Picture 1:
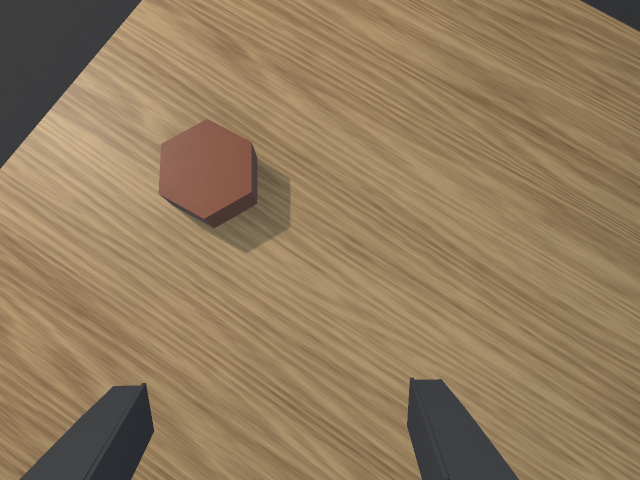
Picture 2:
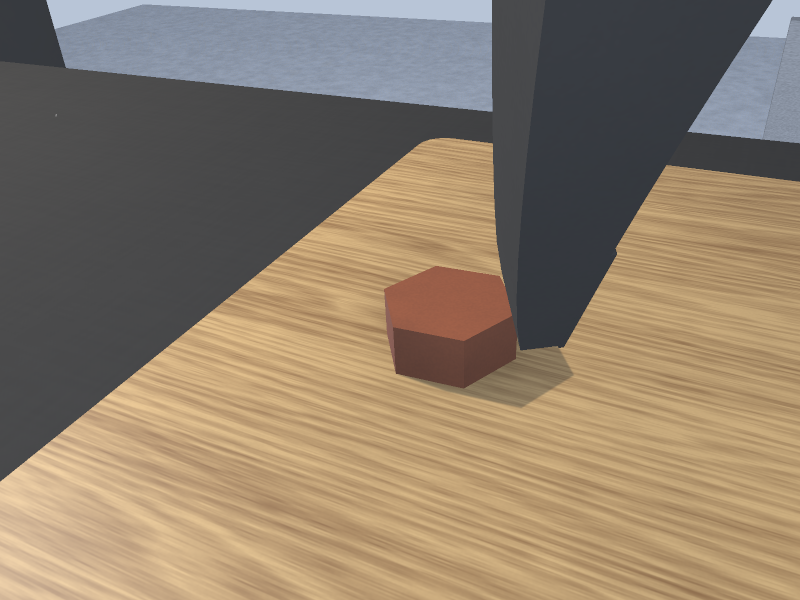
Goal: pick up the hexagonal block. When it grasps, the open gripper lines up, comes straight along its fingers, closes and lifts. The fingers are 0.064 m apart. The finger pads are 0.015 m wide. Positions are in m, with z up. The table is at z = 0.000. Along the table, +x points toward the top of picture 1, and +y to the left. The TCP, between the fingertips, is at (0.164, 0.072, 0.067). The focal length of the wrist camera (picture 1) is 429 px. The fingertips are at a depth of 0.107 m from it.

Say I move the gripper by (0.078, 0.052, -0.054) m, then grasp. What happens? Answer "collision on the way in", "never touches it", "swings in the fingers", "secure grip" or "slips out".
collision on the way in
